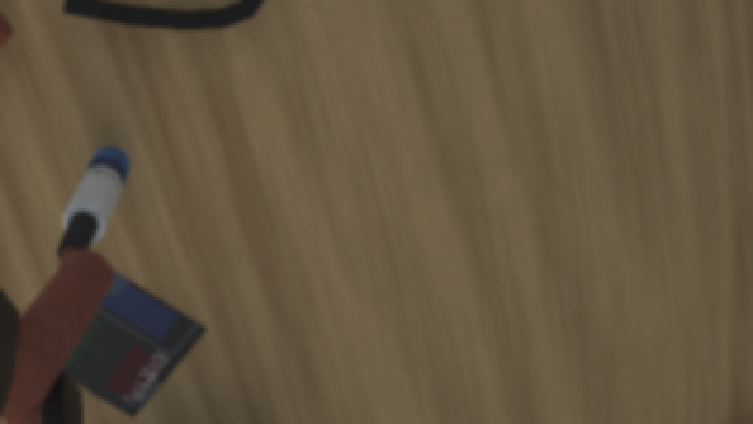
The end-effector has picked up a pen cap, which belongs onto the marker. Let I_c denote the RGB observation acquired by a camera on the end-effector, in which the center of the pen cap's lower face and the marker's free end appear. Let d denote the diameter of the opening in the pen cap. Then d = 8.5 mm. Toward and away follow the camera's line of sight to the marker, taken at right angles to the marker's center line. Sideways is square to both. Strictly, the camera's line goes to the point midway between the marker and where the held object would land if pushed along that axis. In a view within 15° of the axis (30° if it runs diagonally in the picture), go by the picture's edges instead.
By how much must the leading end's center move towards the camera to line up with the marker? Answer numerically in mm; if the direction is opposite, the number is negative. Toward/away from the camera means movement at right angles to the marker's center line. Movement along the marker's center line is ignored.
-4.9
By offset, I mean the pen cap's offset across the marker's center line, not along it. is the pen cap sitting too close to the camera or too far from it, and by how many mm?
too close to the camera, 4.9 mm
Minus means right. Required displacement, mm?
5.2 mm
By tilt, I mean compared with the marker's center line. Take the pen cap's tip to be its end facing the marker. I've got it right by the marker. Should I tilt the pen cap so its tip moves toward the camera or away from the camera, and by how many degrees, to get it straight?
Tip toward the camera, 5°
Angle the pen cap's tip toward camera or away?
toward
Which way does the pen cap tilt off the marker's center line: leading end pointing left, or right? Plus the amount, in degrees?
6 deg right
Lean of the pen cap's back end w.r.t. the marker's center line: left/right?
left
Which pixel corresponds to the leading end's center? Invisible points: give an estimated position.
(87, 274)
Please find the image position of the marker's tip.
(61, 275)
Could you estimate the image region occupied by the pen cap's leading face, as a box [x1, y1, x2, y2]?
[62, 249, 113, 299]
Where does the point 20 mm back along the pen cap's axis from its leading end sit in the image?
(62, 311)
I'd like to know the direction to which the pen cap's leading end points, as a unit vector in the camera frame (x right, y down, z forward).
[0.20, -0.24, 0.95]
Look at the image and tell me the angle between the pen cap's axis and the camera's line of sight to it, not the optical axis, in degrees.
26
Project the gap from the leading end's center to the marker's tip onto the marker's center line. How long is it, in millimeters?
3.6 mm
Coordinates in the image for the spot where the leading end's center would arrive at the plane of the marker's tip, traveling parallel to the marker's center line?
(91, 266)
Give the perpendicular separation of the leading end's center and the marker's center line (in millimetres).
7.2
